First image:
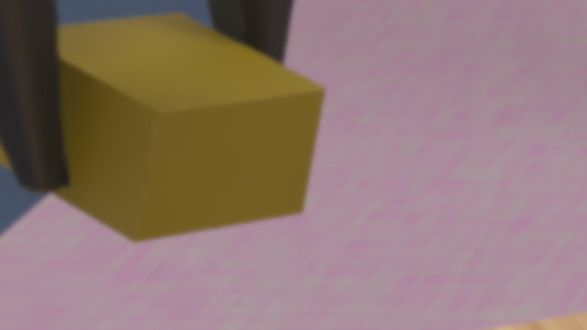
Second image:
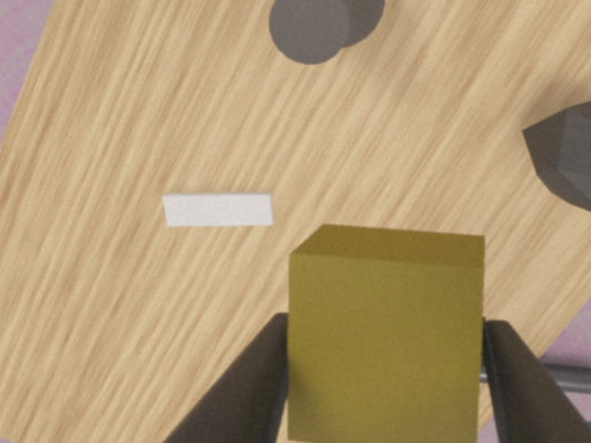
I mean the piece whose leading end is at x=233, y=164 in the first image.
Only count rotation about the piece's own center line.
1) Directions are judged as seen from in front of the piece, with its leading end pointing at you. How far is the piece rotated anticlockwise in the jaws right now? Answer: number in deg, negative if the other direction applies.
-9
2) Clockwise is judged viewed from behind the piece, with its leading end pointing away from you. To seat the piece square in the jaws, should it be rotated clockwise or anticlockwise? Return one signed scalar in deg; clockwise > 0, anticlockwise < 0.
9
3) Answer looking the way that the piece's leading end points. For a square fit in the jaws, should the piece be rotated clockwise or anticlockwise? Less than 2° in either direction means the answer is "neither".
Clockwise
